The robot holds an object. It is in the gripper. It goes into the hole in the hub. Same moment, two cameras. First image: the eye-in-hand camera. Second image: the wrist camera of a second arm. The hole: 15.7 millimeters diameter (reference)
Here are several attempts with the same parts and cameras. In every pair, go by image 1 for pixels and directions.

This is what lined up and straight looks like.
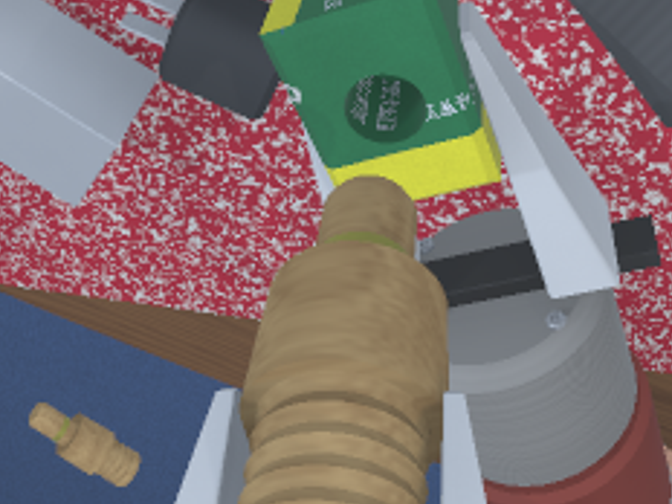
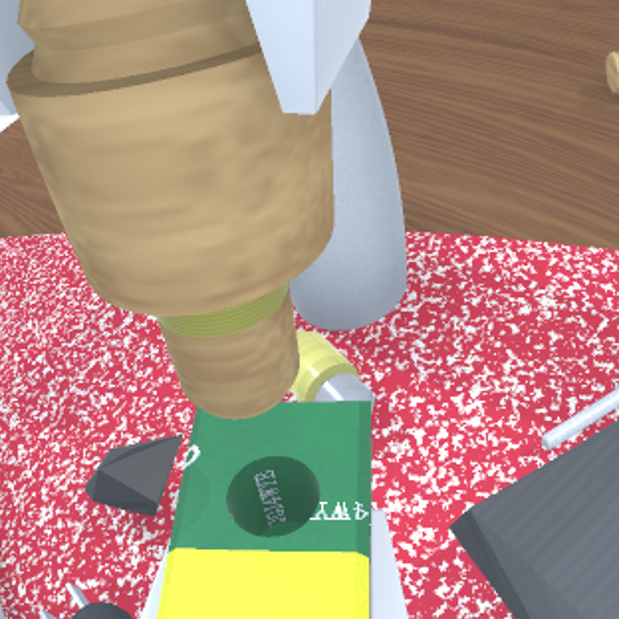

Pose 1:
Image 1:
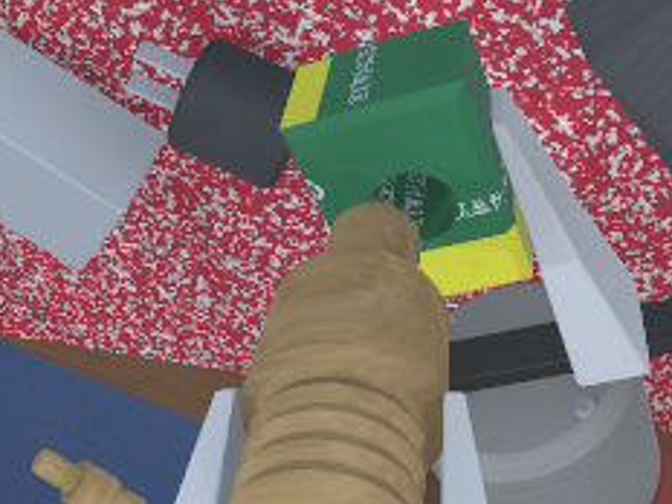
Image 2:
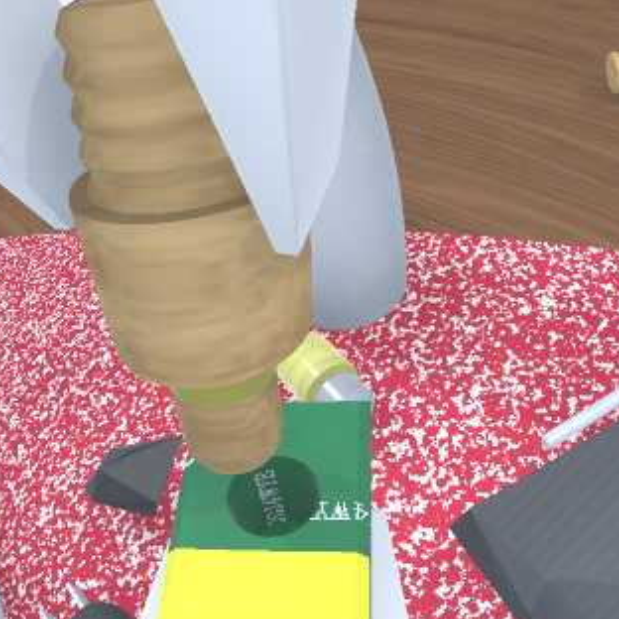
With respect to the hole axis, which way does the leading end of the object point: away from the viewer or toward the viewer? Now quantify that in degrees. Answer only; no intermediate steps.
7.2 deg away
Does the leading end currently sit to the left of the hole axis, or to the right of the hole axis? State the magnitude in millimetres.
5.9 mm left
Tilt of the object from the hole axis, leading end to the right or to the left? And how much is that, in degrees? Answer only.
1.6 deg right
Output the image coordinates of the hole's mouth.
(413,208)
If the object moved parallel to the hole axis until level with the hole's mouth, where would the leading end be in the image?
(381,199)
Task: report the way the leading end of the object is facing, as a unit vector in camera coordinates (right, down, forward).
[0.04, -0.62, 0.78]
